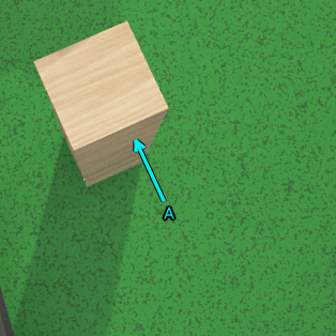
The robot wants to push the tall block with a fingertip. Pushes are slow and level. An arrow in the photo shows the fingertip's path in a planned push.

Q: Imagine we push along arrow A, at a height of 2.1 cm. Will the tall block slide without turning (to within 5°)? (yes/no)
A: no
